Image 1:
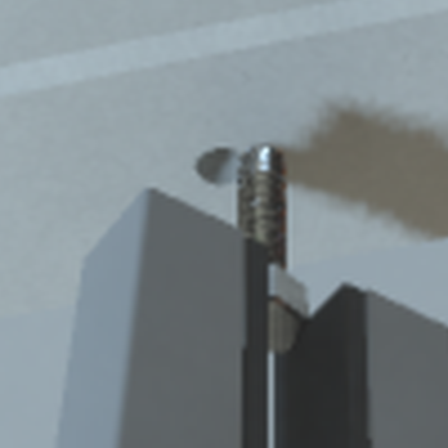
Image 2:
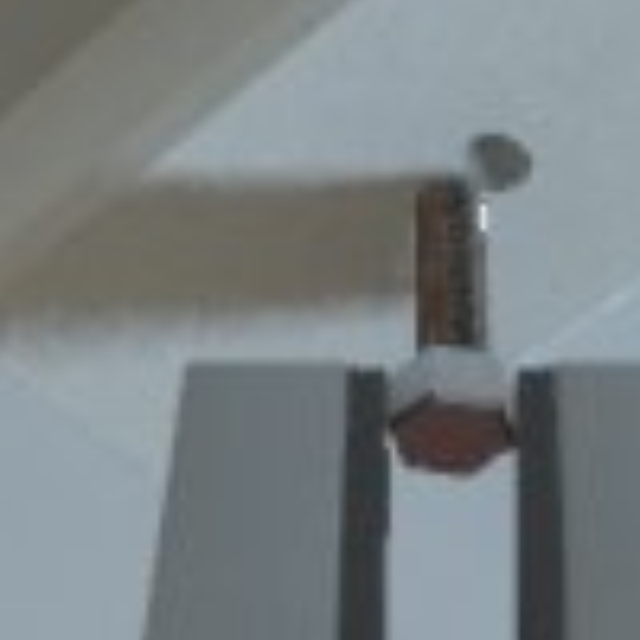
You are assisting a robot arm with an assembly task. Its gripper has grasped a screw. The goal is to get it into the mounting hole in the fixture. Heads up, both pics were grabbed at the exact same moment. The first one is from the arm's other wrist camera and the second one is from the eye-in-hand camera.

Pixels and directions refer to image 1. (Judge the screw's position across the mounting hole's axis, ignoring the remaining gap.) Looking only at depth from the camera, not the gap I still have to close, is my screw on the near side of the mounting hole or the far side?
It's on the near side.
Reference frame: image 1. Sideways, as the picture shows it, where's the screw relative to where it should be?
Too far right
